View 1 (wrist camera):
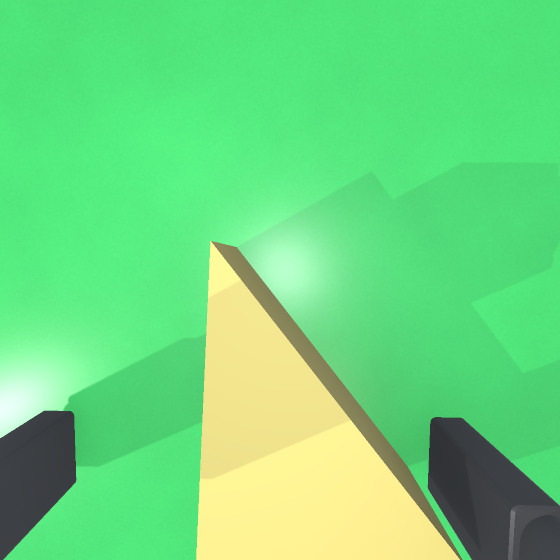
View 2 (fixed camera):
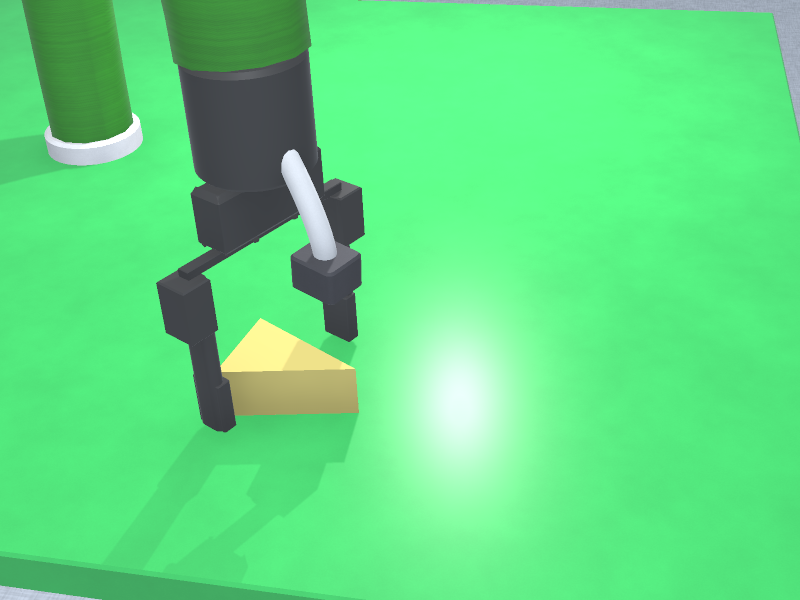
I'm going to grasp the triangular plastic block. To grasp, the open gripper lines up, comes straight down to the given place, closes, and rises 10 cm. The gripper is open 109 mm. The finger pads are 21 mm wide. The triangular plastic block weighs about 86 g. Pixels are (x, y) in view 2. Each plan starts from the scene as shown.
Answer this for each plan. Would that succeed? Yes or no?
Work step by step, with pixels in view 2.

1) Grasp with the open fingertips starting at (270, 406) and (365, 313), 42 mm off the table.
Way in: clear.
Between the pads: nothing. They close 5 mm short of it.
Answer: No

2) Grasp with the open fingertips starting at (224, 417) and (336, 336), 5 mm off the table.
Way in: clear.
The fingers overlap it by 31 mm from their tips.
Width at the pads: 59 mm
Once gripped, the pads press on it about 5° from head-on.
Weight: about 86 g
Center of mass: (279, 374), 14 mm horizontally from the middle of where it's gripped
The pads can hold that.
Answer: Yes
